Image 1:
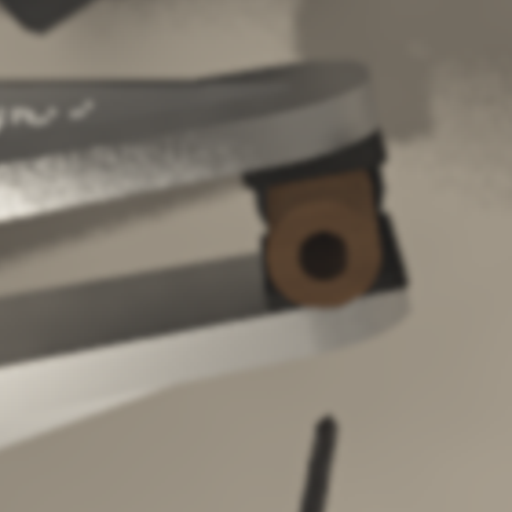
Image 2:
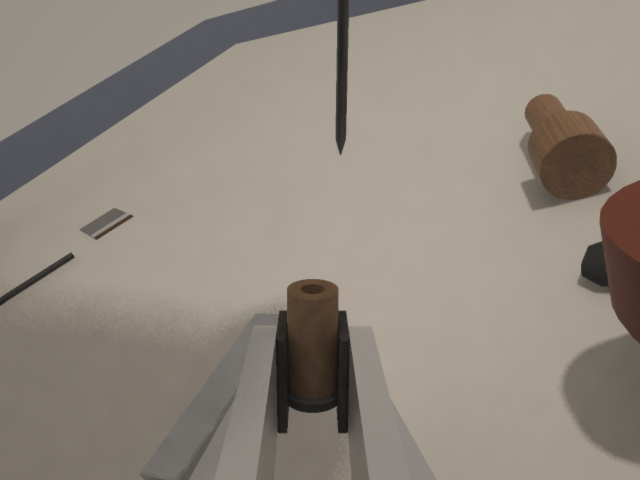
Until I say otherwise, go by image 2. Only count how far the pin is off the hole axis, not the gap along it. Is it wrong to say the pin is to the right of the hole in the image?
No
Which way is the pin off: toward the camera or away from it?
Toward the camera, 0.8 mm.
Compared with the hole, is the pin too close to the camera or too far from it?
Too close
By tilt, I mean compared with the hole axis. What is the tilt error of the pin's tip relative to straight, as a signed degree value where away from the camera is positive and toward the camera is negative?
+5°
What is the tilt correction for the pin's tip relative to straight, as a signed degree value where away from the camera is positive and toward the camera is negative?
-5°
